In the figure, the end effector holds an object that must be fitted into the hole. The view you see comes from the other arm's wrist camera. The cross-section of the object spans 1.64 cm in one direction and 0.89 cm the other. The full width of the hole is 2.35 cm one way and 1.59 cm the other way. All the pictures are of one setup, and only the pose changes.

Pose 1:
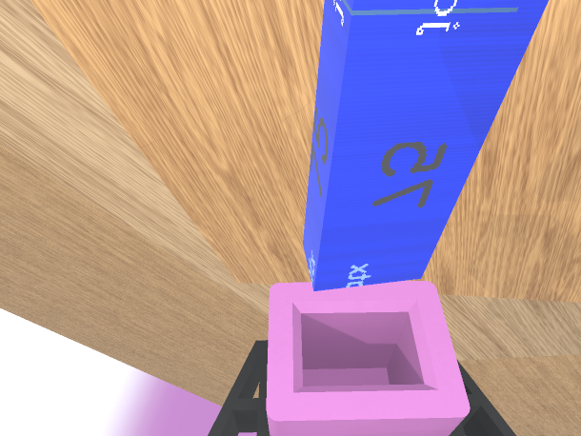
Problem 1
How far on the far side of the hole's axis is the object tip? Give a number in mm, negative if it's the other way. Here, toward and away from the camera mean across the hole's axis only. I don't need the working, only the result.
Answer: -1.0

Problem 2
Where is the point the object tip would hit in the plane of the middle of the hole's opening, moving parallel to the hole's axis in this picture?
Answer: (344, 343)

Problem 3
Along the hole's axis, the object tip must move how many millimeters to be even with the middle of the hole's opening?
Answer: 27.2 mm

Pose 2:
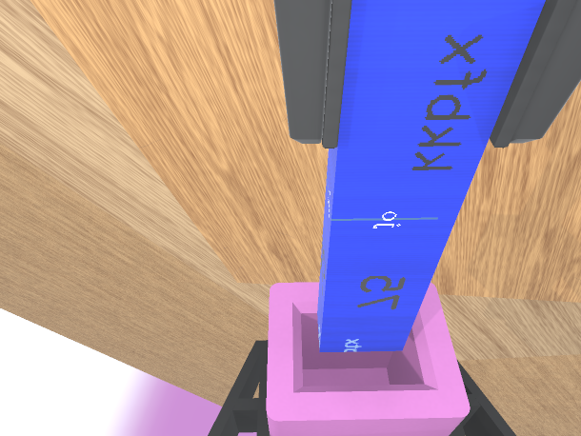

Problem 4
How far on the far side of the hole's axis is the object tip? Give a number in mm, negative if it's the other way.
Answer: 2.2

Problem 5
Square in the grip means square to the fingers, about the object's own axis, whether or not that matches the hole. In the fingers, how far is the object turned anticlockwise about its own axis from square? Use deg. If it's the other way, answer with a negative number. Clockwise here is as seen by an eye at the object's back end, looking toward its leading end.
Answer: 0

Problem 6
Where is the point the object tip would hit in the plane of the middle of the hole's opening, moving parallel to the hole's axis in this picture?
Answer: (358, 331)

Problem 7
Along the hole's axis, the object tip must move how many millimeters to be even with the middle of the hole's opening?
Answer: 0.2 mm

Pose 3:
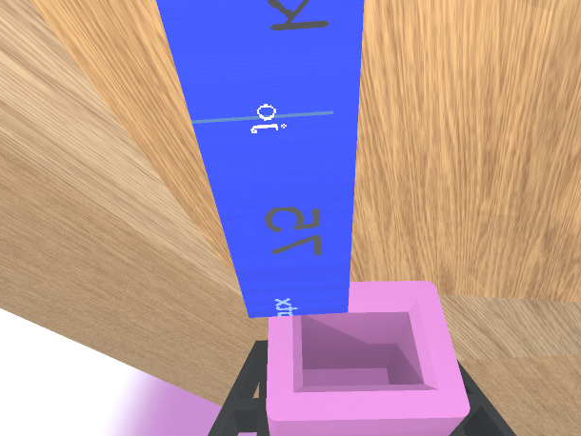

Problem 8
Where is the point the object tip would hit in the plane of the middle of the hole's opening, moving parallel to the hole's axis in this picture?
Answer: (297, 339)

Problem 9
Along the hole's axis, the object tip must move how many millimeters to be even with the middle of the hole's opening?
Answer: 17.0 mm

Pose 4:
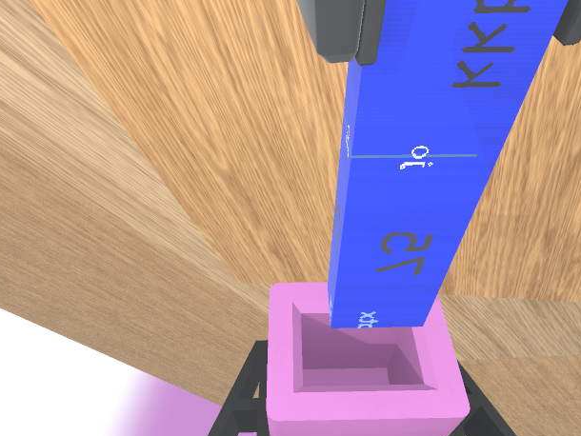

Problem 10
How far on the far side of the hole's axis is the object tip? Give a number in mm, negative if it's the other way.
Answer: 2.1

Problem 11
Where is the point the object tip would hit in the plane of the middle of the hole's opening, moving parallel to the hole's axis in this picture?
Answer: (365, 334)

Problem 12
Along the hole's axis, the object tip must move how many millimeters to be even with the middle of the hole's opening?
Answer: 11.1 mm

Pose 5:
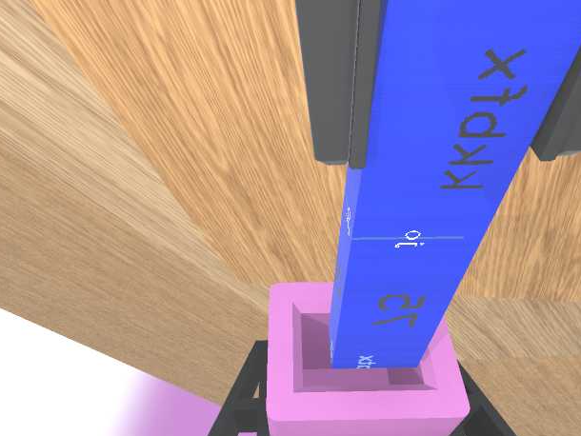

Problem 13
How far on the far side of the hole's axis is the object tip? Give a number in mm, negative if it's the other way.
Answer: -0.4

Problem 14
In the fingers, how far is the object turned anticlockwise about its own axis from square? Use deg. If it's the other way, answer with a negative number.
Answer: 0

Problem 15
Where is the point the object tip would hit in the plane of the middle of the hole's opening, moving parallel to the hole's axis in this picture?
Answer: (370, 348)

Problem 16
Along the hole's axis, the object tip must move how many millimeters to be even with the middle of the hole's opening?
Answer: 0.7 mm

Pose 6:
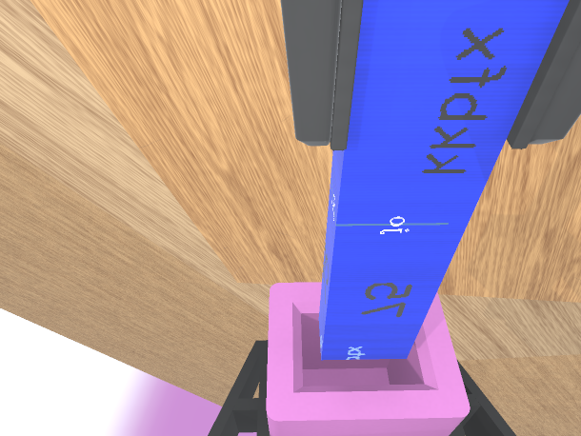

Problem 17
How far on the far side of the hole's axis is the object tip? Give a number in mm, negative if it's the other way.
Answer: 0.0

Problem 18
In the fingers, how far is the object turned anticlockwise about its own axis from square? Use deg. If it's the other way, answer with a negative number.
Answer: 0

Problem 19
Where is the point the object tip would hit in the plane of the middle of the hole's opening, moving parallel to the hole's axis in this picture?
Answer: (360, 342)

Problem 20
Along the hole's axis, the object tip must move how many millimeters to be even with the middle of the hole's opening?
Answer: 1.8 mm
